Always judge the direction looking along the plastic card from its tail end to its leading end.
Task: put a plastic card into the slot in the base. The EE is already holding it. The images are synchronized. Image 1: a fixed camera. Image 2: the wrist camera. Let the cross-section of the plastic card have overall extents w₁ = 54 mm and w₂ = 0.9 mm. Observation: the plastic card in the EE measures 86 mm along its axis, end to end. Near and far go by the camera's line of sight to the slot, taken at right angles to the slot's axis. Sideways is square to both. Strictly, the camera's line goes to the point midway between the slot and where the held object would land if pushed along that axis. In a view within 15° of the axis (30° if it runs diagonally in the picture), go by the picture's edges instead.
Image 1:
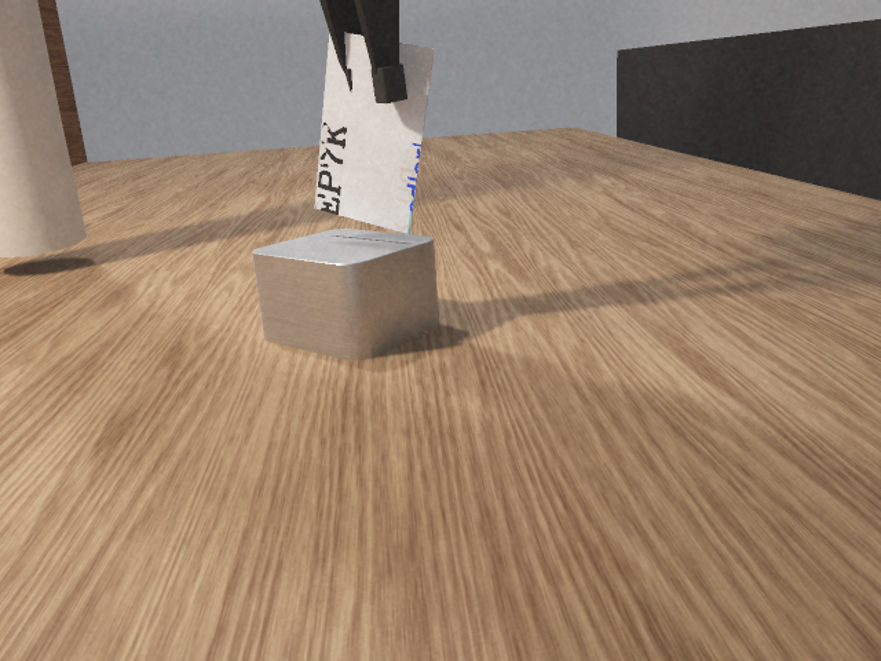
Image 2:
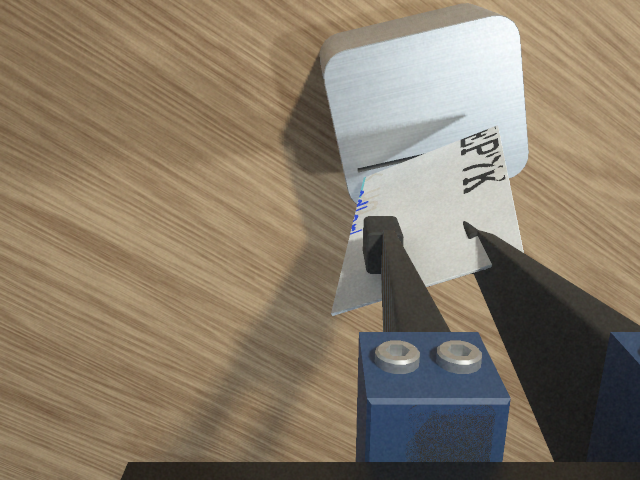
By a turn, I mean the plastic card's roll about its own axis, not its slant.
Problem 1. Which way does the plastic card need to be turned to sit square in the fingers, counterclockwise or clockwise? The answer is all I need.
Clockwise
